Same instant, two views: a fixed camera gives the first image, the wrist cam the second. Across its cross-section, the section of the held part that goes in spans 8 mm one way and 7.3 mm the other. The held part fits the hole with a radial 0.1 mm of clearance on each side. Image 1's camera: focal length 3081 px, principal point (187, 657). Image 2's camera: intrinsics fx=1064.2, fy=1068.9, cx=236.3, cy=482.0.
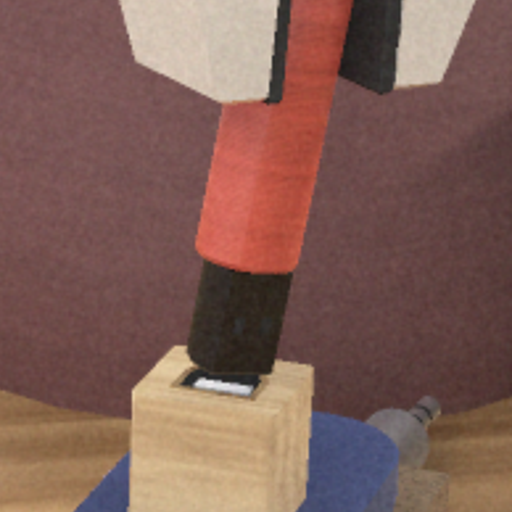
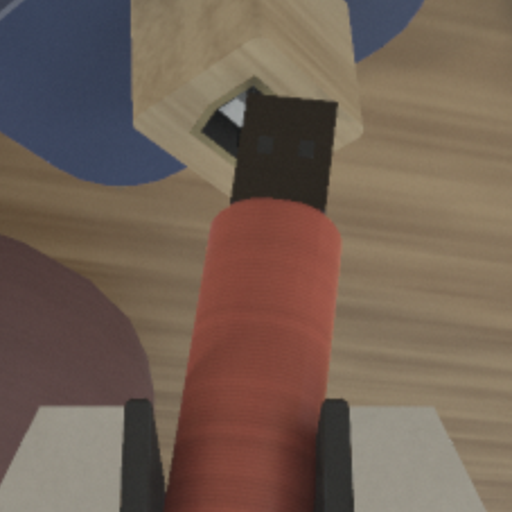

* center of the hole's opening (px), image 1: (224, 379)
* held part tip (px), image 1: (223, 364)
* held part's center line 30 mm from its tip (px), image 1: (278, 98)
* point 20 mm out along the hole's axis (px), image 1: (232, 209)
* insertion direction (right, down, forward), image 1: [-0.04, 0.89, 0.46]
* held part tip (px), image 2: (291, 124)
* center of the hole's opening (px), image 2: (249, 127)
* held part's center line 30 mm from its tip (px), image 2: (250, 421)
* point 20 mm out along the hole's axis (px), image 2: (262, 306)
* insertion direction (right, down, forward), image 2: [-0.05, -0.92, 0.39]
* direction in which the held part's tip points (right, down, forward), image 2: [0.13, -0.91, 0.39]
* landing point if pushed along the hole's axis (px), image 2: (287, 87)
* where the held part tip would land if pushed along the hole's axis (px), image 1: (222, 400)
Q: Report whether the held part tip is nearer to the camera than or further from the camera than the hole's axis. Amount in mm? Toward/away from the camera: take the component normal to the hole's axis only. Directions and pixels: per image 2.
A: nearer, 5 mm
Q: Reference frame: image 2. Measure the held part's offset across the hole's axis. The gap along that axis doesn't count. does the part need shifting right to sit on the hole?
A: no
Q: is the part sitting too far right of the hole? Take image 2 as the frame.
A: yes
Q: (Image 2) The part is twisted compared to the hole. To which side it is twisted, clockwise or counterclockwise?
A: Counterclockwise
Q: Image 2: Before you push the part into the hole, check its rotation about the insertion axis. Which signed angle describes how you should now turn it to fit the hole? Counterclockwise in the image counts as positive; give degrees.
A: -51°
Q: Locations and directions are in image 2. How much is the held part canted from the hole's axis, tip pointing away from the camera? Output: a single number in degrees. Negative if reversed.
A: 1
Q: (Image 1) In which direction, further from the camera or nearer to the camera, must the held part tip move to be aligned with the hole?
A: further
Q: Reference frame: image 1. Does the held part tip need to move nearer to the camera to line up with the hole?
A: no
